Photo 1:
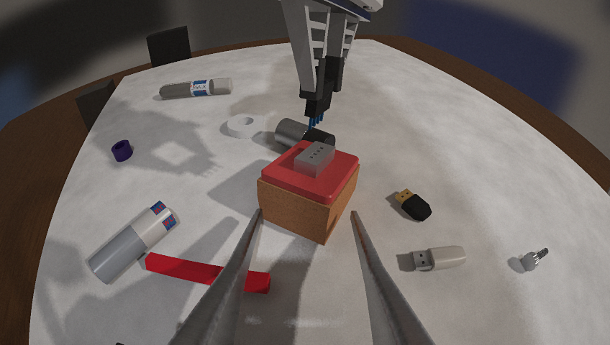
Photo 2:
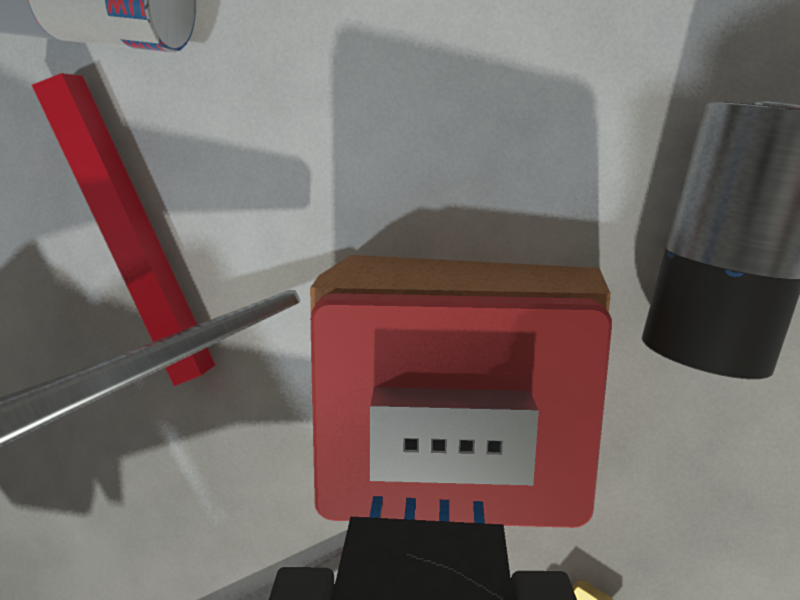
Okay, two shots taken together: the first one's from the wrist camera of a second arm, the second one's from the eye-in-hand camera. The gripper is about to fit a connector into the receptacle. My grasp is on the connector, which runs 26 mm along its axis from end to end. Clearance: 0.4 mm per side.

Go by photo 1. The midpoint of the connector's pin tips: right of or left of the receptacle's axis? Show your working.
Leading end at (315, 124), receptacle at (316, 152)
Gap along the axis ≈ 20.0 mm
Pushed straight in, it lands at (311, 154)
Its miss has a component of 4.0 px left
Scale that way ≈ 1.6 px/mm
Offset = 4.0 / 1.6 = 2.5 mm
=> left

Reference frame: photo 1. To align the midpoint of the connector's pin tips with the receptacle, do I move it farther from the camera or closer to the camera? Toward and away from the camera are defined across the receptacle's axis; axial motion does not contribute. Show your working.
Photo 1: leading end at (315, 124), receptacle at (316, 152)
Photo 2: leading end at (427, 502), receptacle at (452, 446)
Let g be the gap along the axis, d the offset away from photo 1's camera, and s the offset to the right in photo 1
s ≈ -2.5 mm
In photo 1 it looks 15.9 mm out along the axis: 0.89 g + 0.46 d = 15.9
In photo 2 it looks -4.7 mm across the axis (right is positive): 0.97 d + 0.25 s = -4.7
Solving: g = 20.0 mm, d = -4.2 mm
=> farther

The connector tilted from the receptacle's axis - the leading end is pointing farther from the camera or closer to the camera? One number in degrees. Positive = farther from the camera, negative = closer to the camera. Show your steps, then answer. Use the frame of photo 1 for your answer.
If it were straight, the connector would be seen about 69° from end-on
It's seen about 66° from end-on
Its back end leans 69 - 66 = 3° closer to the camera, so its leading end points farther from the camera
=> 3
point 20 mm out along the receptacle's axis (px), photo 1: (320, 122)
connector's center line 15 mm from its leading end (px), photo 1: (319, 100)
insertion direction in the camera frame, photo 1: [-0.09, 0.84, 0.53]
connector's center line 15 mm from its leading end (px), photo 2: (424, 572)
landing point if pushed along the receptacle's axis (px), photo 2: (426, 441)

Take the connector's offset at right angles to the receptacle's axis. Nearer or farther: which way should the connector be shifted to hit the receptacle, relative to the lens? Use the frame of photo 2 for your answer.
Farther

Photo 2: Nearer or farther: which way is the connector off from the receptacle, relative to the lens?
Nearer
